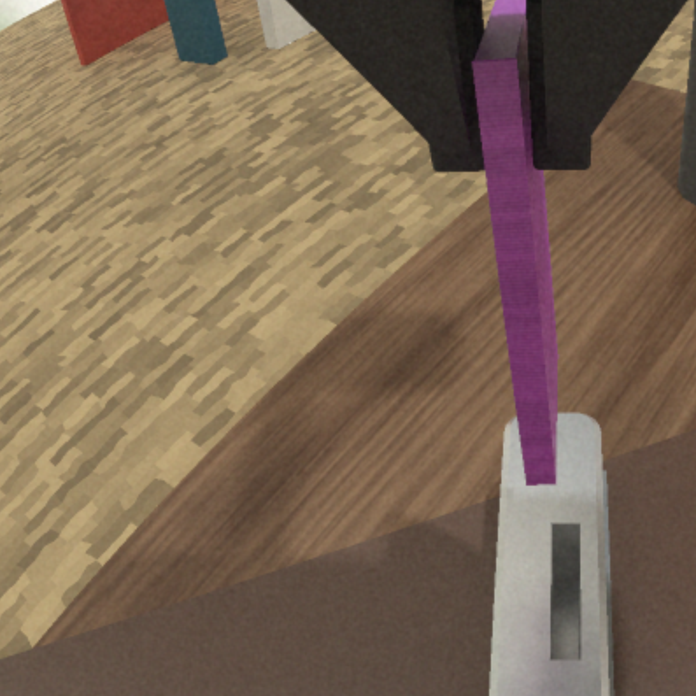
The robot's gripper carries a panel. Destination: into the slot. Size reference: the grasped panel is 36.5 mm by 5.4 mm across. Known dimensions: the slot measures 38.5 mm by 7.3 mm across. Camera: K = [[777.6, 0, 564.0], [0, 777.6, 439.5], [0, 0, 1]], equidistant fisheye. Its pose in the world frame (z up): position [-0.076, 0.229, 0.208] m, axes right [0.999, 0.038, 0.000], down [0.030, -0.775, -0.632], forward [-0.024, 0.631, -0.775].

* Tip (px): [543, 415]
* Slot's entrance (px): [565, 588]
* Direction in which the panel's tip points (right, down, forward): [0.06, 0.70, 0.71]
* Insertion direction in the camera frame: [0.00, 0.63, 0.78]
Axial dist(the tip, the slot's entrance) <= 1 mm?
No
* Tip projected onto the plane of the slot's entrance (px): [548, 557]
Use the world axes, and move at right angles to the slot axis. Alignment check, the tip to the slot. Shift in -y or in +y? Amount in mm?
-y, 8.5 mm
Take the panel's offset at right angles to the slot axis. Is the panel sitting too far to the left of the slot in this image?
Yes
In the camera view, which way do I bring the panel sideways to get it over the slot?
To the right
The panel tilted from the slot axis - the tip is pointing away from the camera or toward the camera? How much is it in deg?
Toward, 6°
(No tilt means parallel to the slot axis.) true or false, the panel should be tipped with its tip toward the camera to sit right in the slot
false
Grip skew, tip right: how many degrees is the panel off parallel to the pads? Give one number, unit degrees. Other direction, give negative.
3
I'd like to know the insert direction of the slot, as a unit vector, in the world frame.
[0.00, 0.00, -1.00]
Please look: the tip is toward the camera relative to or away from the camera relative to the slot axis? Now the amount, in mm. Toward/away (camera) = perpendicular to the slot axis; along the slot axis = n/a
Away, 8.8 mm
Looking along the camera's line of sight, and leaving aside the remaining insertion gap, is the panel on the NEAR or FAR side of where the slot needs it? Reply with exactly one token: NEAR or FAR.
FAR
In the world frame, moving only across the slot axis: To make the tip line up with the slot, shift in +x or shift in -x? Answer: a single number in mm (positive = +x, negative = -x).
4.7
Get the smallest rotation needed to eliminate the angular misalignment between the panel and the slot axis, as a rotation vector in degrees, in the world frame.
[5, 3, 0]
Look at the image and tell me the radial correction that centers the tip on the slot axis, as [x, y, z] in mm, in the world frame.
[4.7, -8.5, 0.0]
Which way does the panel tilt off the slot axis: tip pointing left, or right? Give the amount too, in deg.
Right, 3°
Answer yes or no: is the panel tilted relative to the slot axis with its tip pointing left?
No
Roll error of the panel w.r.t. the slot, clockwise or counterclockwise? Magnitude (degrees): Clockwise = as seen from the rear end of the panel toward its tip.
0°
